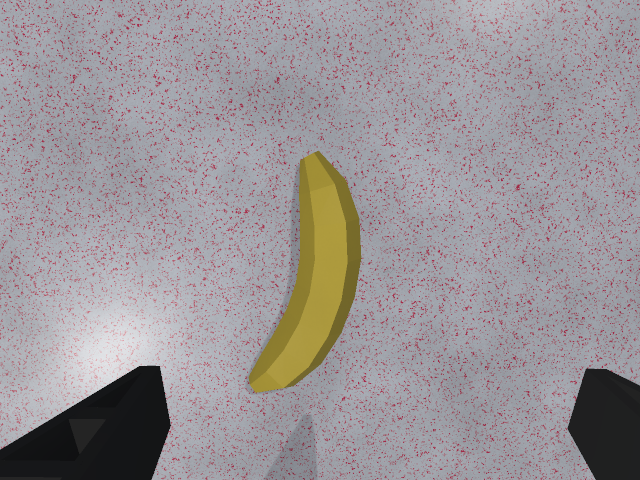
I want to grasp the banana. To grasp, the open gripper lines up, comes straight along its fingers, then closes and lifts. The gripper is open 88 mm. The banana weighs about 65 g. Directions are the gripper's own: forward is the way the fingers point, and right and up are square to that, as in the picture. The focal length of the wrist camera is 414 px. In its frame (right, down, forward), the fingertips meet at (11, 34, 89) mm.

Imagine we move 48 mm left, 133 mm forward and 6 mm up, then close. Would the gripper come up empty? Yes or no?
Yes

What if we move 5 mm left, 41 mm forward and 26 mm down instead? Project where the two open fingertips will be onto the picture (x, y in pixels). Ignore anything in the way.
(206, 367) and (472, 369)

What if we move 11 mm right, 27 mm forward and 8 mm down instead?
(243, 348) and (557, 350)

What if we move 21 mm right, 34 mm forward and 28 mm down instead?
(281, 386) and (561, 388)

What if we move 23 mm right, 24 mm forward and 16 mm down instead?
(283, 378) and (594, 381)
